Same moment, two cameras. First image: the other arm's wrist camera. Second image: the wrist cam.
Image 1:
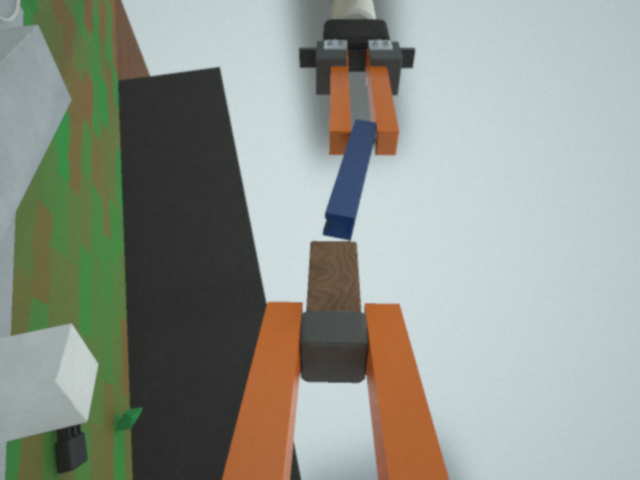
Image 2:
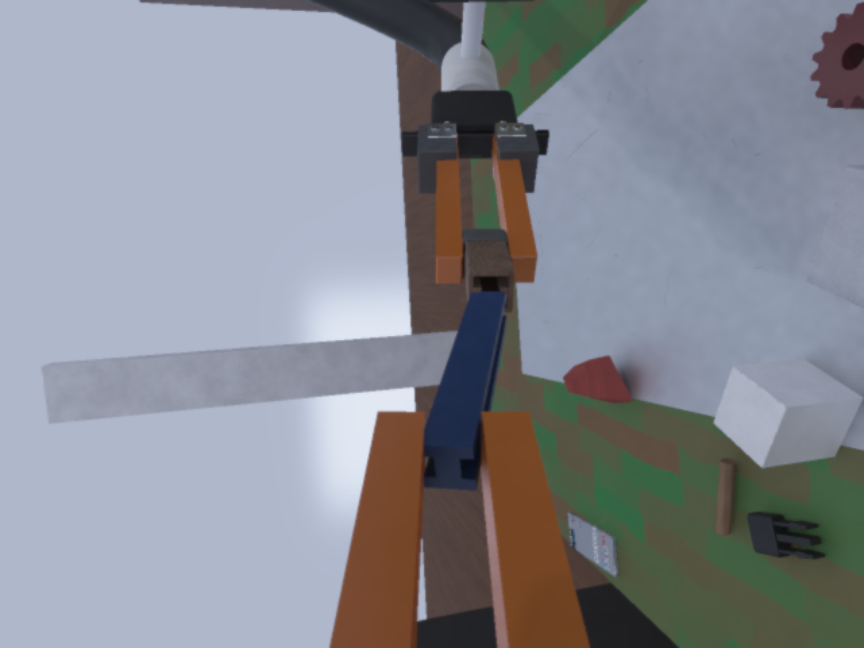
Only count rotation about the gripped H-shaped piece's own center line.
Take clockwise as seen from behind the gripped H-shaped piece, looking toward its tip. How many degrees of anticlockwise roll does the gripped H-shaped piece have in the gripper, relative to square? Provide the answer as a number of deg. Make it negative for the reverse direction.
+5

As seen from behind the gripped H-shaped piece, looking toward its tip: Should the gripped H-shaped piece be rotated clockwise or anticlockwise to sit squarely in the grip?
clockwise
